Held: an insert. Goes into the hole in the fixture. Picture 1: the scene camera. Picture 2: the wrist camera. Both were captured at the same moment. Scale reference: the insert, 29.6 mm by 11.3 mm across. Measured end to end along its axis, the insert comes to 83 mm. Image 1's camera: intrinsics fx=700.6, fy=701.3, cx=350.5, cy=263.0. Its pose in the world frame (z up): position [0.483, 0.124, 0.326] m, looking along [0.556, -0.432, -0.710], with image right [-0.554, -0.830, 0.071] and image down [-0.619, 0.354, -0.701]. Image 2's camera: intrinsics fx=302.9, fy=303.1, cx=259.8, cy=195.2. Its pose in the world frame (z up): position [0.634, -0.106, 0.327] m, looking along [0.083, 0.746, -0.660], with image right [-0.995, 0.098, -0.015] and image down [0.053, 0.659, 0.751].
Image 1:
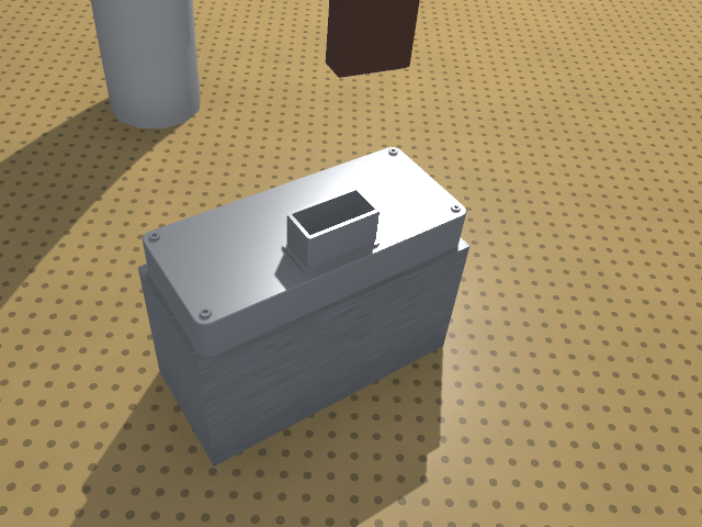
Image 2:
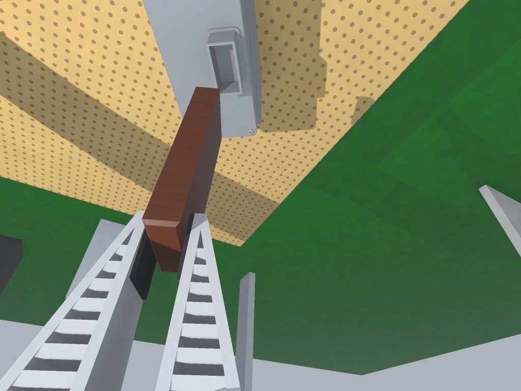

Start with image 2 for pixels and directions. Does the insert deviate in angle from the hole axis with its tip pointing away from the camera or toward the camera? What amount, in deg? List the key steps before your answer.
Tip at (210, 113)
50 mm back along its center line: (189, 180)
If it were straight, that would be at (194, 183)
The difference has a component of 1.9 px toward the camera
At about 1.66 px/mm, that's 1.9 / 1.66 = 1.1 mm
Its rear end leans asin(1.1 / 50) = 1° that way, so its tip points away from the camera
Answer: away, 1 degree
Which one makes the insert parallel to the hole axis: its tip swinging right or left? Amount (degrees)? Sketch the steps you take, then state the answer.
Tip at (210, 113)
50 mm back along its center line: (189, 180)
If it were straight, that would be at (194, 183)
The difference has a component of 5.7 px left
At about 2.53 px/mm, that's 5.7 / 2.53 = 2.3 mm
Its rear end leans asin(2.3 / 50) = 3° that way, so its tip points right
Answer: left, 3 degrees
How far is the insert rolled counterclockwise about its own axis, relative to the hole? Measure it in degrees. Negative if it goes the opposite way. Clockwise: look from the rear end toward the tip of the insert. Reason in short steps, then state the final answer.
Across its tip, its midline runs from (201, 112) to (218, 114)
Matched to the hole, that would run from (201, 114) to (218, 113)
So it's rolled about 9° clockwise
Answer: -9
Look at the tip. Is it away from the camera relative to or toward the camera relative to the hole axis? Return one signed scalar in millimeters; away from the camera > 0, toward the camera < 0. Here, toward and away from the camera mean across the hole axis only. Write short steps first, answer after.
Image 2: tip at (210, 113), hole at (225, 70)
Image 1: tip at (367, 67), hole at (334, 211)
Let g be the gap along the axis, d the offset away from image 2's camera, and s the offset to the right in image 2
s ≈ -3.6 mm
In image 2 it looks 21.9 mm out along the axis: 0.46 g + 0.89 d + 0.02 s = 21.9
In image 1 it looks 54.5 mm out along the axis: 0.75 g - 0.15 d - 0.64 s = 54.5
Solving: g = 67.5 mm, d = -10.2 mm
Answer: -10.2
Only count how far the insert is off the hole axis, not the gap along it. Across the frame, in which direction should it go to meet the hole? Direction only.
right
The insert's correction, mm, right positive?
3.6 mm
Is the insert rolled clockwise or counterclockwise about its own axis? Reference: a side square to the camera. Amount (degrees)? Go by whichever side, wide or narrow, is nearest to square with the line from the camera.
counterclockwise, 18 degrees
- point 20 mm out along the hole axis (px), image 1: (336, 175)
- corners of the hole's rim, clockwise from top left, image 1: (291, 214), (356, 189), (375, 209), (310, 235)
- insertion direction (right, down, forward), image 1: [-0.07, 0.70, 0.71]
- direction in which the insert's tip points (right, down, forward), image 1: [-0.08, 0.73, 0.67]
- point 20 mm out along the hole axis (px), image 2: (222, 85)
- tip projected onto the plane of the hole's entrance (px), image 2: (222, 55)
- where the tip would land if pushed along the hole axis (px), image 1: (354, 204)
